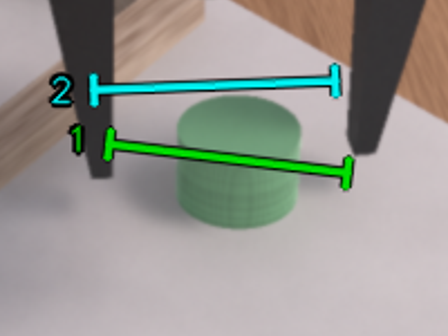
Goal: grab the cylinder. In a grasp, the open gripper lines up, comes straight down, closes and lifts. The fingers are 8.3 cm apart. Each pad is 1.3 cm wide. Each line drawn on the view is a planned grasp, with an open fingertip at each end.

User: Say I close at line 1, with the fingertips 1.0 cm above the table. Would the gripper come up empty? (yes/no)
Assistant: no
